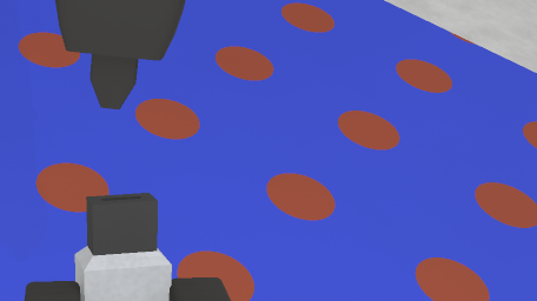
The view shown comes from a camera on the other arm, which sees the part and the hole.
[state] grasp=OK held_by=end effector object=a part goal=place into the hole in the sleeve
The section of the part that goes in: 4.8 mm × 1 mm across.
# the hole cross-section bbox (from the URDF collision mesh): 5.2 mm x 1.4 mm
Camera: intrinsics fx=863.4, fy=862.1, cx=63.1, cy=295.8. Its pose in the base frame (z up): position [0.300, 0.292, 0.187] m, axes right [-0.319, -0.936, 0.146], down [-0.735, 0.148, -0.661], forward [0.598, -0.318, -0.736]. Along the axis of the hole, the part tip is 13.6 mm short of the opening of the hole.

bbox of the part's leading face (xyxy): [100, 107, 119, 109]
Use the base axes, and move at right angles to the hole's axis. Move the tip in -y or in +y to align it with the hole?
-y
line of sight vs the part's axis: 79°
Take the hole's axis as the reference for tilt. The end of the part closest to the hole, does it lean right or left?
It leans left.
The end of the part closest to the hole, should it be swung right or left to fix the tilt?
It should be swung right.
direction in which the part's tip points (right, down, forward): [-0.07, 0.91, 0.40]
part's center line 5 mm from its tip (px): [114, 59]
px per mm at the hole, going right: 7.9
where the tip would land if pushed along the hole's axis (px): [112, 233]
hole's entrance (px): [121, 198]
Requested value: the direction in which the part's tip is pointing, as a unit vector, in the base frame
[-0.41, 0.07, -0.91]
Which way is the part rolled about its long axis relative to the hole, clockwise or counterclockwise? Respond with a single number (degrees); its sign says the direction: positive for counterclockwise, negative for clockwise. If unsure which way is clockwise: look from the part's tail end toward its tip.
-20
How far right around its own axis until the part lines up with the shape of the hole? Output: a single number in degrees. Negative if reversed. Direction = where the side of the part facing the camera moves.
20
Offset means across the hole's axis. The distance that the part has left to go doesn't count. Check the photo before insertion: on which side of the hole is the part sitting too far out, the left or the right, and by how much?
The left, 1.2 mm
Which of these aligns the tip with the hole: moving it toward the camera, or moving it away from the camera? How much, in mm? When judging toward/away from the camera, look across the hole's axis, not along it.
away, 16.5 mm
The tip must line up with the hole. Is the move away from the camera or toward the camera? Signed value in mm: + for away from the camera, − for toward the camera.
16.5
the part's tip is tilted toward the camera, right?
no
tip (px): [110, 108]
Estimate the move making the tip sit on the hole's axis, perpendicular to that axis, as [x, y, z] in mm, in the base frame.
[12.7, -7.6, -7.3]
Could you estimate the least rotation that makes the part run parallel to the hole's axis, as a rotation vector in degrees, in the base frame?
[-4, 6, 2]
